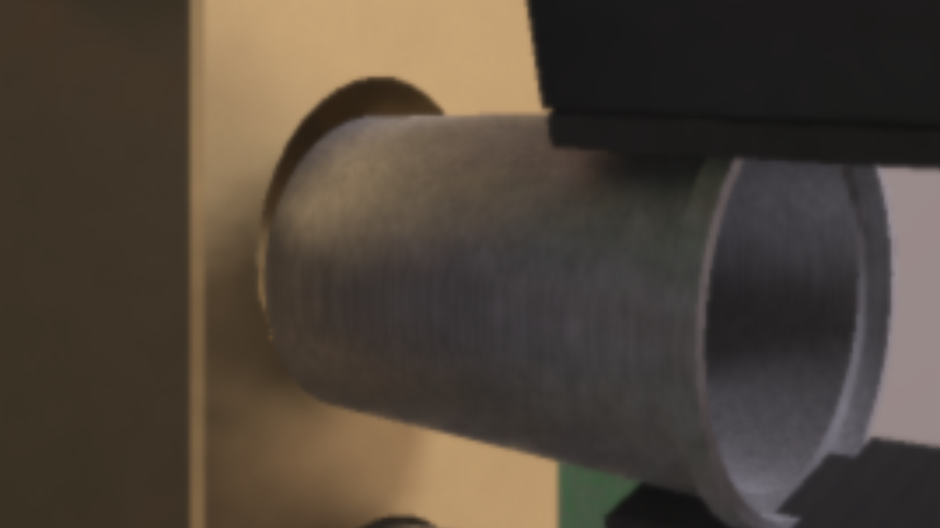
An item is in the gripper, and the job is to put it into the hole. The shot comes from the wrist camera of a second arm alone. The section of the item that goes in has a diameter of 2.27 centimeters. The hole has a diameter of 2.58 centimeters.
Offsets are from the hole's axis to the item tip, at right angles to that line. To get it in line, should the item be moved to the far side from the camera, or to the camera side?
To the far side from the camera, 0.7 mm.

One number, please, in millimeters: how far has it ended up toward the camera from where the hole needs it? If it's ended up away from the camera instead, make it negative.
+0.7 mm

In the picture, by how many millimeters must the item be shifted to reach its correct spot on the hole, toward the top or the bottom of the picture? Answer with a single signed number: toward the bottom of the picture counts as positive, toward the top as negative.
-1.8 mm
